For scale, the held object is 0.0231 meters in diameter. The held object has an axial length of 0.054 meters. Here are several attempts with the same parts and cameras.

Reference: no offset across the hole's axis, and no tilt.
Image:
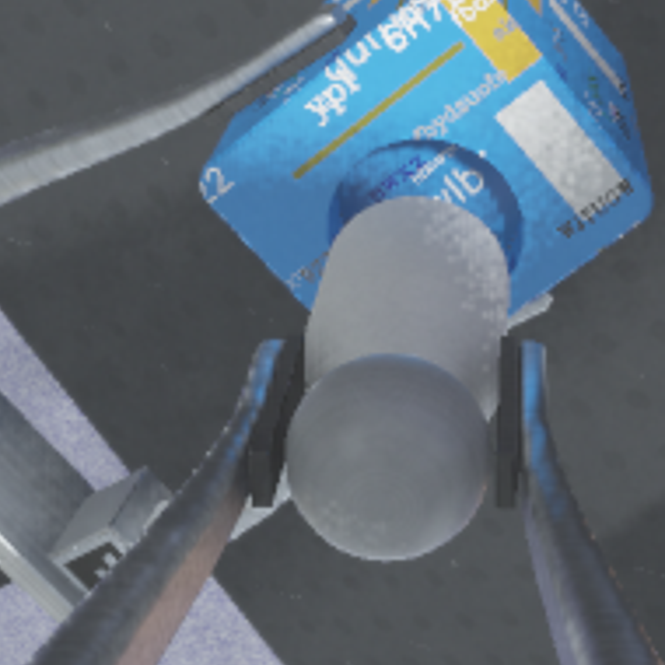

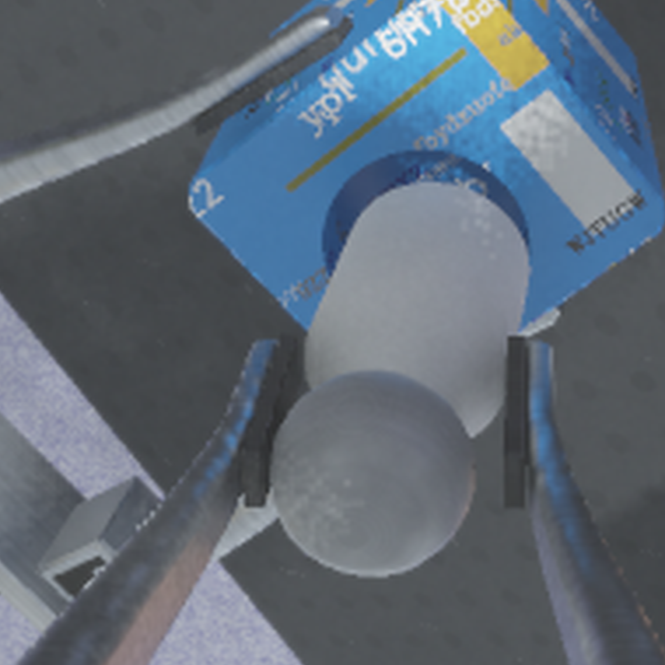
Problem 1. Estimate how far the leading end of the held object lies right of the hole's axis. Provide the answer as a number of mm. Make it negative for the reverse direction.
1.8

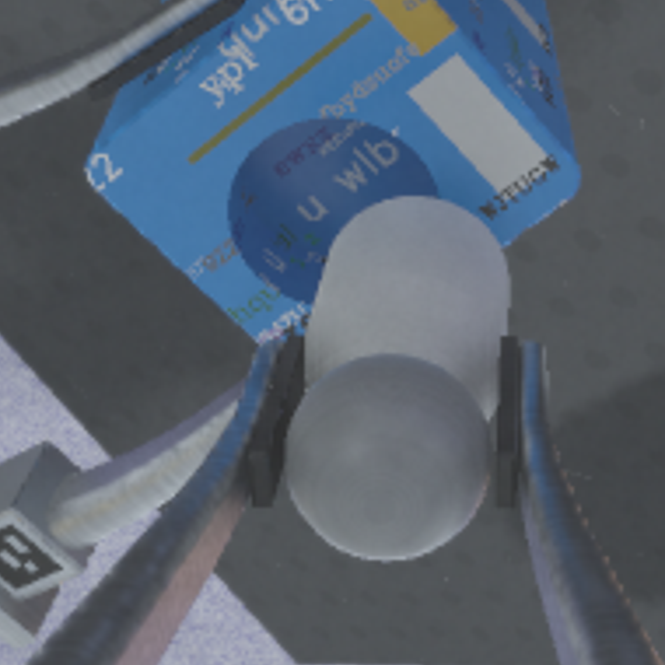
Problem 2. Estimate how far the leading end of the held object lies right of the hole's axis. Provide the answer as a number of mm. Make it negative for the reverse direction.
10.7
